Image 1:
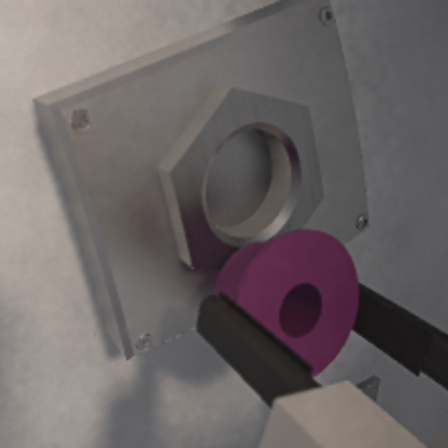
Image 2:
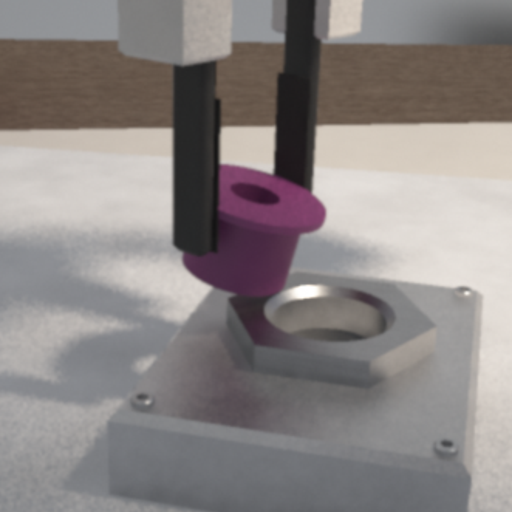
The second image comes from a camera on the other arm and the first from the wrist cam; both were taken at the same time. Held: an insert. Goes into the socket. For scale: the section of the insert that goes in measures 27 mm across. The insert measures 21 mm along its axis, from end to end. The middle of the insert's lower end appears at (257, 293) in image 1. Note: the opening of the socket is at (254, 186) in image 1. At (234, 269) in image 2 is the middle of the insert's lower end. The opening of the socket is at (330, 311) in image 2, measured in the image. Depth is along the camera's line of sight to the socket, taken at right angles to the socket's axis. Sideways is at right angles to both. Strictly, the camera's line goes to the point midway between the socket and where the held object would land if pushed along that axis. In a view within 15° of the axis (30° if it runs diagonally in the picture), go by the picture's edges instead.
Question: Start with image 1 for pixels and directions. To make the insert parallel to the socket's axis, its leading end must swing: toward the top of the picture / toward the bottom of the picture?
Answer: Up
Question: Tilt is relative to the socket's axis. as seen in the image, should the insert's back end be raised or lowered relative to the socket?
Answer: it should be lowered.
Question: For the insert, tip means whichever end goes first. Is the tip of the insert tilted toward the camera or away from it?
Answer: away
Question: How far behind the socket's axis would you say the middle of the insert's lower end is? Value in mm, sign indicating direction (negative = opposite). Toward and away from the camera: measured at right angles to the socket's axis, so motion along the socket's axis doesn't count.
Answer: 14.5
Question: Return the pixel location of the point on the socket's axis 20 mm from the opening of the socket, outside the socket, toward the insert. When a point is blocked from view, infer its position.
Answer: (302, 206)
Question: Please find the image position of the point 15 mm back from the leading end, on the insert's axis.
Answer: (287, 305)
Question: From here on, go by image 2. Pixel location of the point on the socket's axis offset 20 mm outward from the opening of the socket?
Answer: (335, 234)
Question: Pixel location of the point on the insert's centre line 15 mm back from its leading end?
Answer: (249, 216)
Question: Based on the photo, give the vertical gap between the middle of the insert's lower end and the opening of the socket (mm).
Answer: 4.8
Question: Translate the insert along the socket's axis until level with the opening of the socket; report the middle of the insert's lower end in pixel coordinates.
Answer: (233, 286)
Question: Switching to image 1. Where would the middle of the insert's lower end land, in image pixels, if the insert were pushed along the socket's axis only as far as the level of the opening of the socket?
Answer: (248, 286)
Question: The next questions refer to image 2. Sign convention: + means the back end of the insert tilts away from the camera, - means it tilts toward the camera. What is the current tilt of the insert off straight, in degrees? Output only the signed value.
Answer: -2
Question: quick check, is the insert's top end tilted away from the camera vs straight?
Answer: no
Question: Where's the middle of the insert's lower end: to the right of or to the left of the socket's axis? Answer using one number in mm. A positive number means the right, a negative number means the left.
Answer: -24.2
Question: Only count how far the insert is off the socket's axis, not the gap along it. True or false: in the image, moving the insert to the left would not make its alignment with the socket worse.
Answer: False
